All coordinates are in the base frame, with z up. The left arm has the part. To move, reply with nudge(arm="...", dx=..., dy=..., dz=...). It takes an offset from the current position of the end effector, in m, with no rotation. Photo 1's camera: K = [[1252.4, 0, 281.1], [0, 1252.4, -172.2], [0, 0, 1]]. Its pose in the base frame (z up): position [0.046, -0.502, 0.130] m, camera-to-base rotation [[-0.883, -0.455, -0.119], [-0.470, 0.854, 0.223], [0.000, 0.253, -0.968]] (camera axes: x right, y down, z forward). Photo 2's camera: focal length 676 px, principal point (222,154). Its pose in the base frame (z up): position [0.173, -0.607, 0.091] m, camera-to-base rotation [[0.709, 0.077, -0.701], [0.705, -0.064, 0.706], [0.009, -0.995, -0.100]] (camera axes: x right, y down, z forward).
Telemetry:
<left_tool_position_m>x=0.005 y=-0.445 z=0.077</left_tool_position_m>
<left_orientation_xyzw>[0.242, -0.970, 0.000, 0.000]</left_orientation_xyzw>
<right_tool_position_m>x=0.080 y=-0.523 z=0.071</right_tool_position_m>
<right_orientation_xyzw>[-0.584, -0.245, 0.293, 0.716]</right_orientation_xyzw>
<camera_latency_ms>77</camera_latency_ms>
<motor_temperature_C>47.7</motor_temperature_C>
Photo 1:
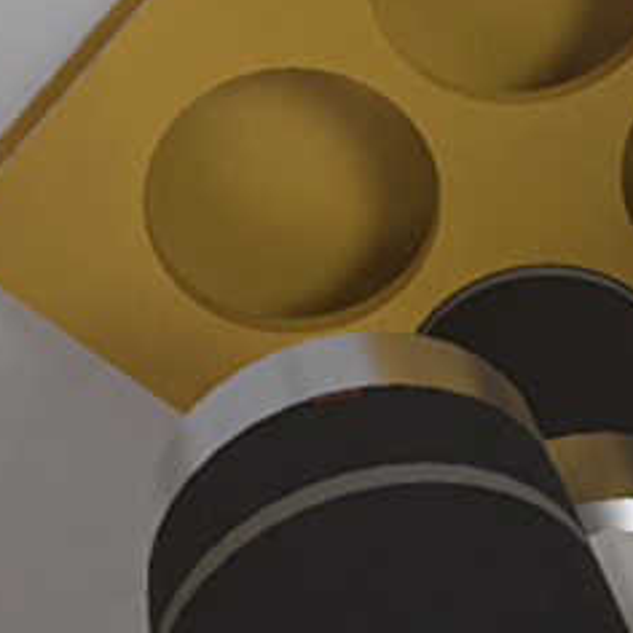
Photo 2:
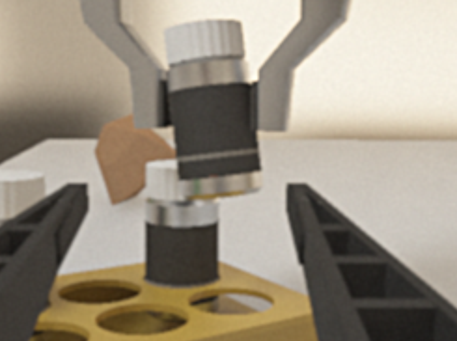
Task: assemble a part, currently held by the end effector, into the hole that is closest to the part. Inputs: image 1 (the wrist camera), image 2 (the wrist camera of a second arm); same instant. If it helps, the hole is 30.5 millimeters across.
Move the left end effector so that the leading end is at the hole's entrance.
nudge(arm="left", dx=0.003, dy=0.002, dz=-0.037)
